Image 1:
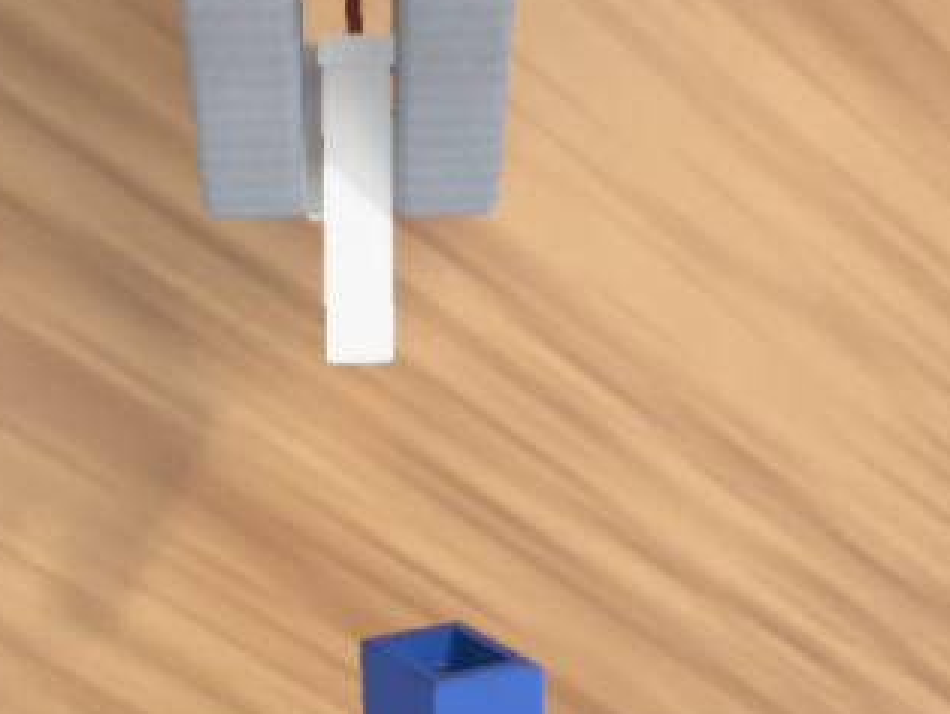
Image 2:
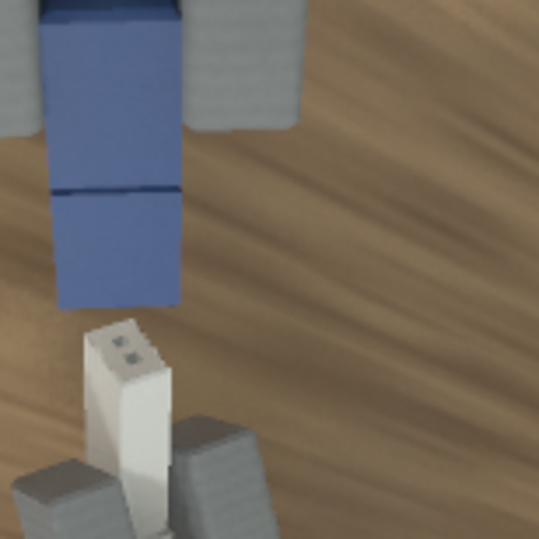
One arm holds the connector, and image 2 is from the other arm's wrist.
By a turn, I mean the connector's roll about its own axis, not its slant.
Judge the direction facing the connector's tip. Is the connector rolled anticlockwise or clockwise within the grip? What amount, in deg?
0.0°
